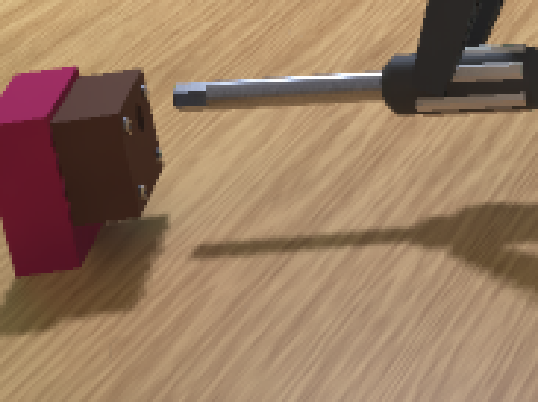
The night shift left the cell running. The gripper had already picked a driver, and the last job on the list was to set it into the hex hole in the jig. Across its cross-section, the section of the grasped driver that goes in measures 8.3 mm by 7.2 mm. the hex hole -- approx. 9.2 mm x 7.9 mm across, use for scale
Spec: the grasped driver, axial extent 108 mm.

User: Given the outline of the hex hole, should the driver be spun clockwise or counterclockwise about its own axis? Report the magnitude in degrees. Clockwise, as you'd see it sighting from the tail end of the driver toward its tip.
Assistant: Unclear from this view: somewhere between 1° clockwise and 47° counterclockwise. I'd look again from closer, or from another side.
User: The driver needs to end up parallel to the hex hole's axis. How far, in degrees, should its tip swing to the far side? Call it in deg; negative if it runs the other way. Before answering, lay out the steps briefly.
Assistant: If it were straight, the driver would be seen about 78° from end-on
It's seen about 70° from end-on
Its tail end leans 78 - 70 = 8° to the near side, so its tip points to the far side
So: -8
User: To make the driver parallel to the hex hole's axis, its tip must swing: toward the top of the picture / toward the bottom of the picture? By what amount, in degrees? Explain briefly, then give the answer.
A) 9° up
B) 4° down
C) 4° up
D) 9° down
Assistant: Tip at (177, 97)
50 mm back along its center line: (345, 88)
If it were straight, that would be at (349, 74)
The difference has a component of 13.5 px toward the bottom of the picture
At about 3.49 px/mm, that's 13.5 / 3.49 = 3.9 mm
Its tail end leans asin(3.9 / 50) = 4° that way, so its tip points toward the top of the picture
So: B
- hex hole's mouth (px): (140, 117)
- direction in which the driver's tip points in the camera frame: [-0.99, 0.05, 0.14]
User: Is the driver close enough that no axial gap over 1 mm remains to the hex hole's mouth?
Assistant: no
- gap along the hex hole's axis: 10.8 mm
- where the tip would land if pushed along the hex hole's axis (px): (139, 103)
